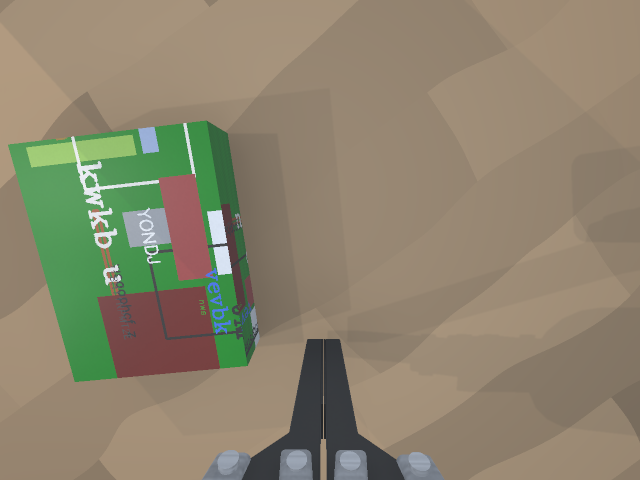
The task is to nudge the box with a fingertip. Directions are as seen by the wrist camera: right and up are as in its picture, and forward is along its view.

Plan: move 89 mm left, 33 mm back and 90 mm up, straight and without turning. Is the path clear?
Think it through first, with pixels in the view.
Path of the gripper's tip: [323, 352] to [38, 102]
Height above the table: 9 mm to 27 mm
After 36 mm, a finger hits the box at [239, 319].
Answer: No
